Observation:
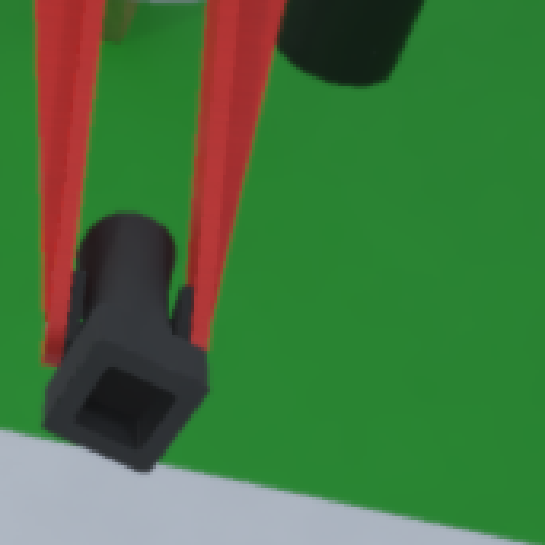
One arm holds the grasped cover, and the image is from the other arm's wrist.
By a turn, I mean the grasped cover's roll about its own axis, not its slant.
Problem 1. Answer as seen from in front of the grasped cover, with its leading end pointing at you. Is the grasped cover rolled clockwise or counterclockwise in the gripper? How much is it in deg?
Clockwise, 20°
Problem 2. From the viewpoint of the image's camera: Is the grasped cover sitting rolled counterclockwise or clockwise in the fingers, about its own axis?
Clockwise
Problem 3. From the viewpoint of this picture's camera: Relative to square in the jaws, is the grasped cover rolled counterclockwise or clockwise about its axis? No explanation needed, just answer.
Clockwise
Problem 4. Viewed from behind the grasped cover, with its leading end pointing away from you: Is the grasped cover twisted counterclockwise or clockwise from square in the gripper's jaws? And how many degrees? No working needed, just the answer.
Counterclockwise, 20°
